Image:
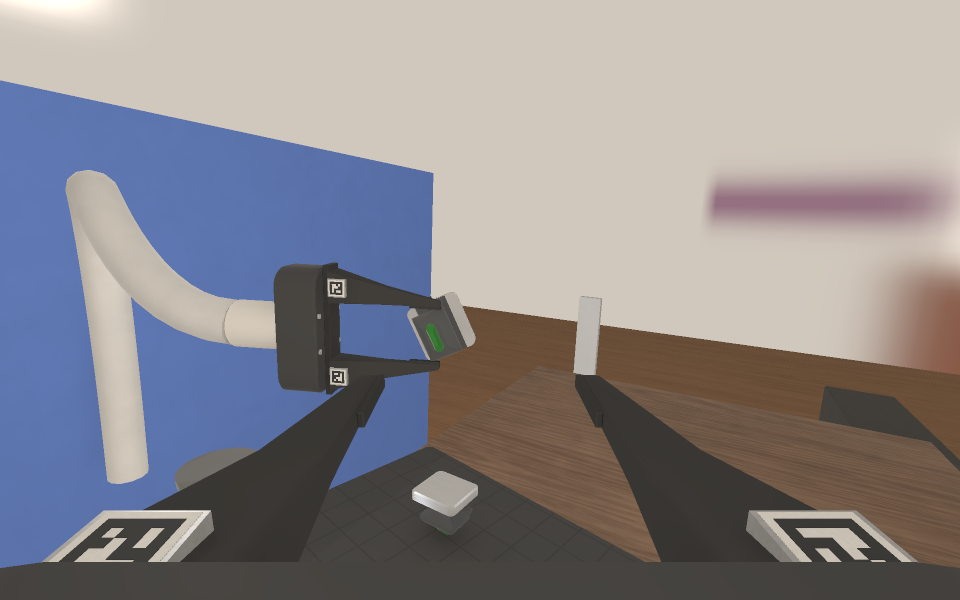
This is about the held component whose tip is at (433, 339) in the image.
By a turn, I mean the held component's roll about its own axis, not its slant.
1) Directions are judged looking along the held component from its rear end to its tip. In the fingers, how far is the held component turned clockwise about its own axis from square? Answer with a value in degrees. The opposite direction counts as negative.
25
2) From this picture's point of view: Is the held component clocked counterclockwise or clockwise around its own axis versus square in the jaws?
counterclockwise
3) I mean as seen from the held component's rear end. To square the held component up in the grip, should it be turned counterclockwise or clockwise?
counterclockwise
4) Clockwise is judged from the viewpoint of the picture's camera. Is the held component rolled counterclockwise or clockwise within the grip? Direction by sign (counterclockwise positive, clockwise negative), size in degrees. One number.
25
